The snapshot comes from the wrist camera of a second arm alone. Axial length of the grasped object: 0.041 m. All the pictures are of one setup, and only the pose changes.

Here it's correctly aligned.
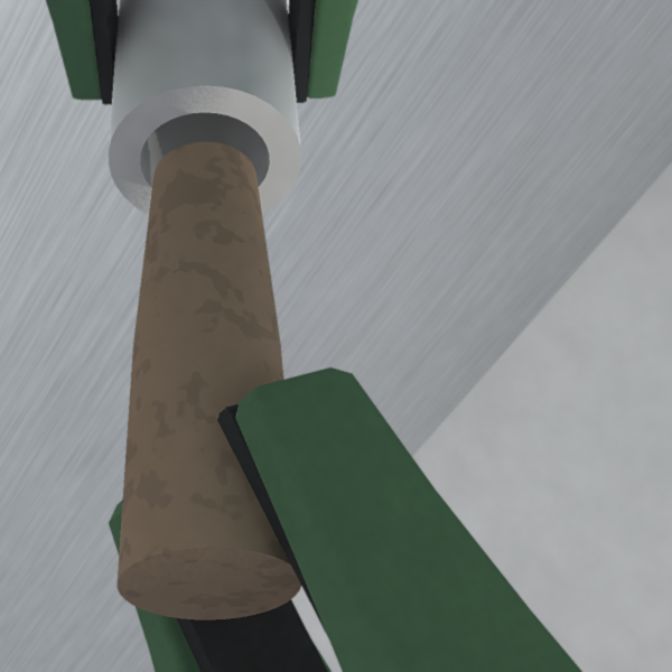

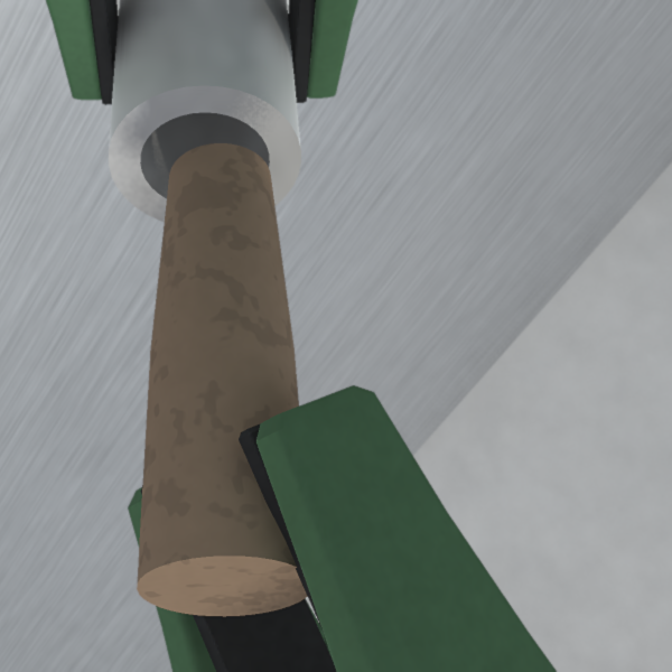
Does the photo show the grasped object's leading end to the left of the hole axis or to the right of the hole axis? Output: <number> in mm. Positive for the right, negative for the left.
1.4
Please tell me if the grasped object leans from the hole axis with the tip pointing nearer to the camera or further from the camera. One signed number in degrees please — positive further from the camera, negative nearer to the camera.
-3
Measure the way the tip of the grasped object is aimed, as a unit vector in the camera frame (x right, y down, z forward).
[-0.02, -0.83, 0.55]

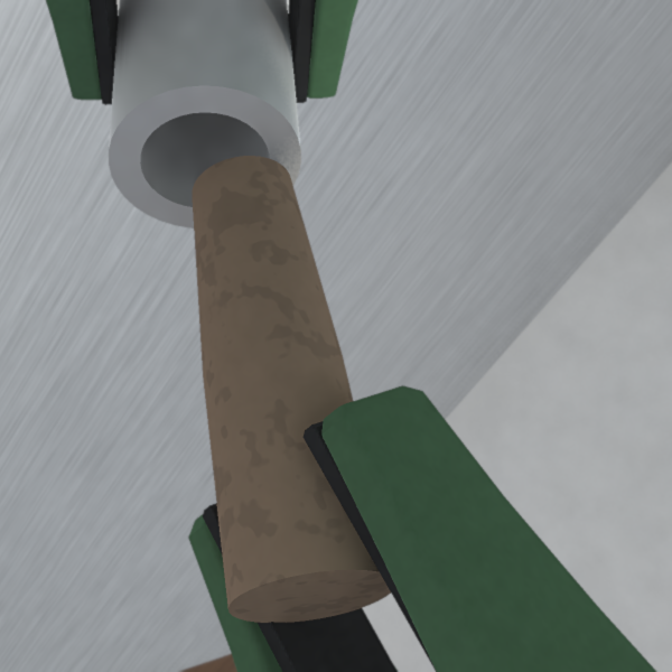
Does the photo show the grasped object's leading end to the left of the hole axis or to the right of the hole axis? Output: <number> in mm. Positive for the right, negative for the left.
3.6
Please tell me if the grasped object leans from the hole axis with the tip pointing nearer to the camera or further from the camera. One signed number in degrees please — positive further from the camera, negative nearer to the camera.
-6
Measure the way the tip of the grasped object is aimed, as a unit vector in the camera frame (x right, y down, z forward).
[-0.13, -0.85, 0.51]

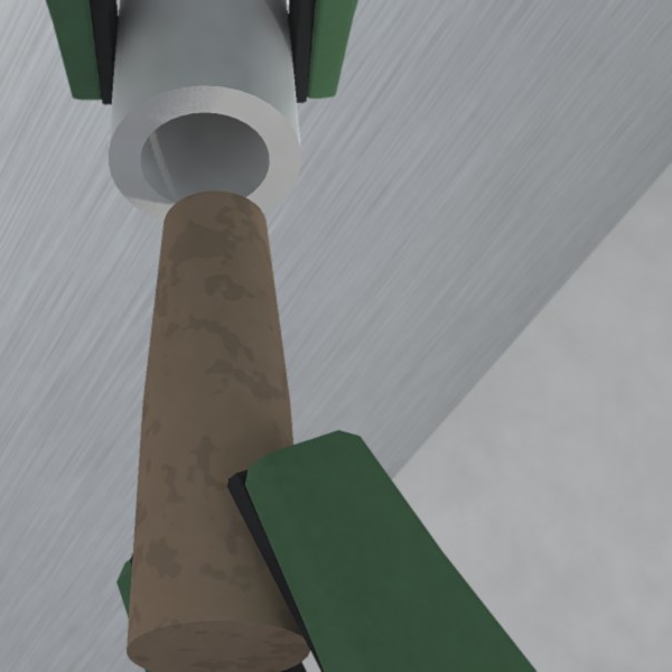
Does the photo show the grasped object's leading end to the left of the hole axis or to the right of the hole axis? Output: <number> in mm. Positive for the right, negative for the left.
0.9
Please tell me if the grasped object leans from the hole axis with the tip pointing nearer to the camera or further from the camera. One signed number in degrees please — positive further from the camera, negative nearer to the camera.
-1
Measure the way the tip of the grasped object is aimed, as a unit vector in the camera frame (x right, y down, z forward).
[-0.02, -0.81, 0.58]

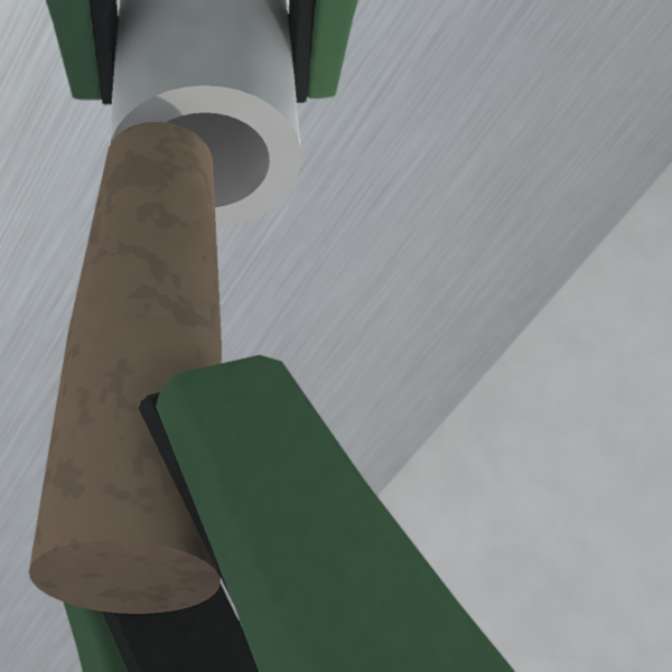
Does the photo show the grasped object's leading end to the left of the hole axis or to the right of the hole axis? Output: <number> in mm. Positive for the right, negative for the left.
-4.3
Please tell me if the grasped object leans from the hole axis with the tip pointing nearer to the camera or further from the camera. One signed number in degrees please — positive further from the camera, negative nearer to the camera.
-1
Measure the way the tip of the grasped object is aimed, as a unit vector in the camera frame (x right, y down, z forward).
[0.02, -0.81, 0.58]

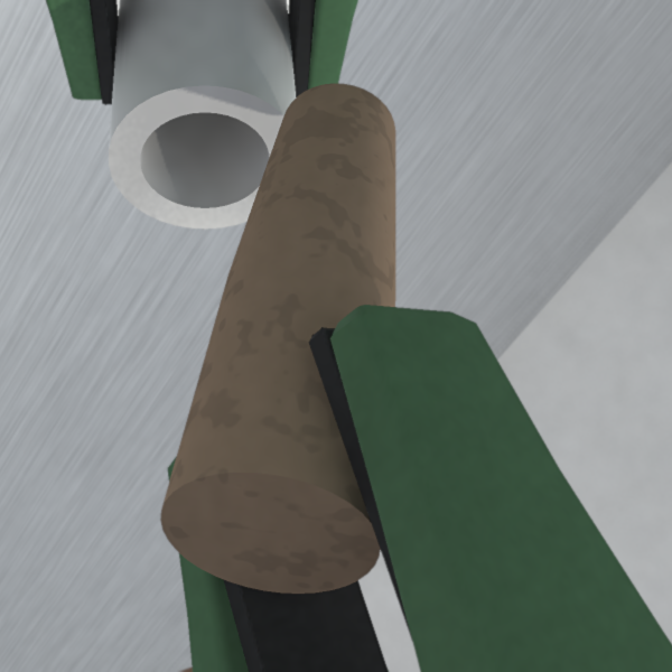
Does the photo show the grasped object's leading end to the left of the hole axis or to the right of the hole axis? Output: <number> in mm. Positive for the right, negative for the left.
12.4
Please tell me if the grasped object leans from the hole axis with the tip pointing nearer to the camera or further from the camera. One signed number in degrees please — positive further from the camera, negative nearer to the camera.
7
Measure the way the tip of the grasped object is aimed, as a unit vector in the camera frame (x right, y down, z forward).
[0.17, -0.73, 0.66]

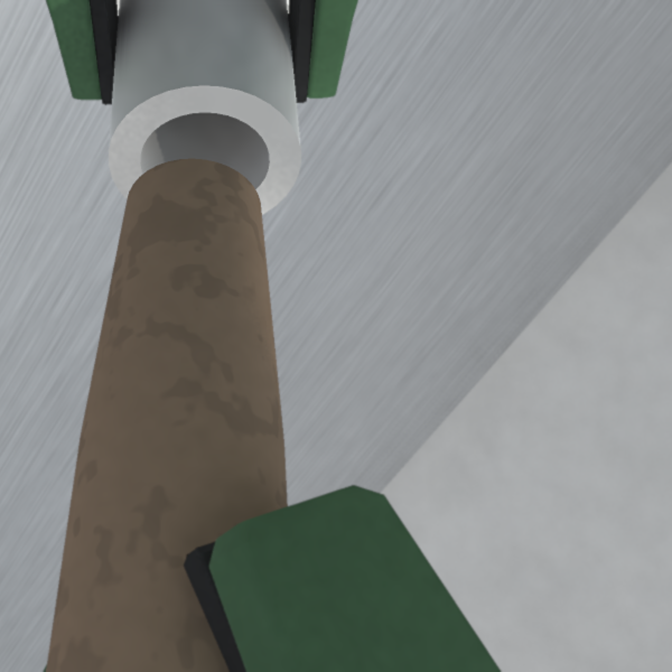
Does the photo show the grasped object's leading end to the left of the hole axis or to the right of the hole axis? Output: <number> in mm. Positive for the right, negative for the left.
-1.0
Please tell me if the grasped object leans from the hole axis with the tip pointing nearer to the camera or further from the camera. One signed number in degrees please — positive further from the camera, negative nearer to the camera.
1
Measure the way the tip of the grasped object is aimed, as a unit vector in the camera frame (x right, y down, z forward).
[0.01, -0.79, 0.62]

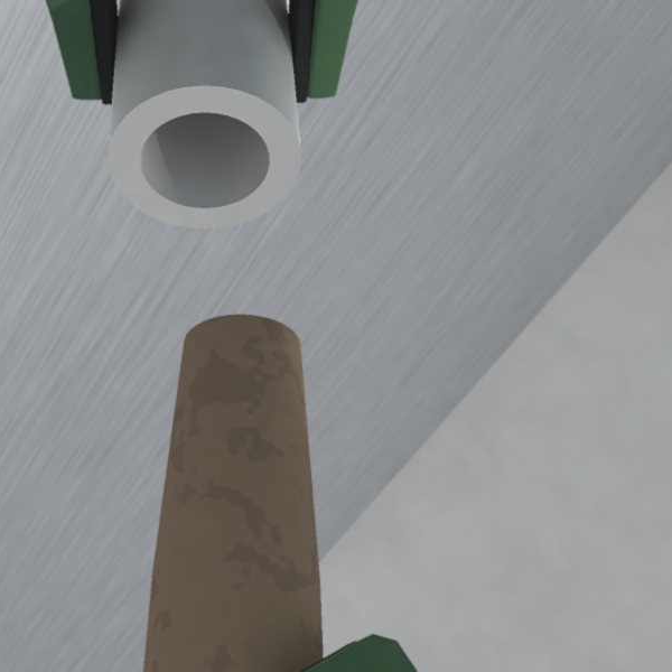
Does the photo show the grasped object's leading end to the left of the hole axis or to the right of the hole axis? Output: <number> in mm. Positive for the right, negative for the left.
3.0
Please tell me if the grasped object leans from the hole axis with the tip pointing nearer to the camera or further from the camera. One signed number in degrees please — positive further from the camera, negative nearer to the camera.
-4
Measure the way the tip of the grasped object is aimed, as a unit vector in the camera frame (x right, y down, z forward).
[0.03, -0.85, 0.53]
